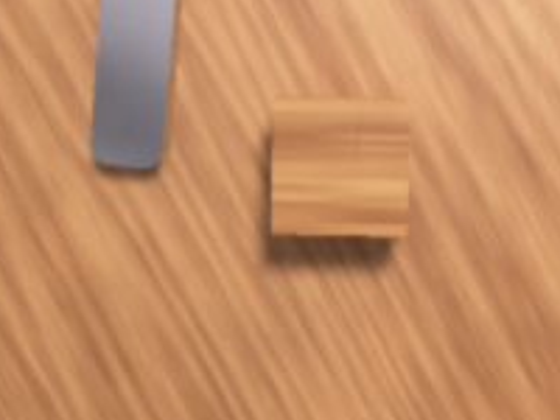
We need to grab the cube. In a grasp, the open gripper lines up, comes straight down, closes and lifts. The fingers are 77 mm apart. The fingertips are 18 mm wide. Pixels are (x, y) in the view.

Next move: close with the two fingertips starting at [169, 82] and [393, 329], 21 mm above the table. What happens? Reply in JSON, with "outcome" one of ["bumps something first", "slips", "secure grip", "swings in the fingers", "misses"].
{"outcome": "slips"}
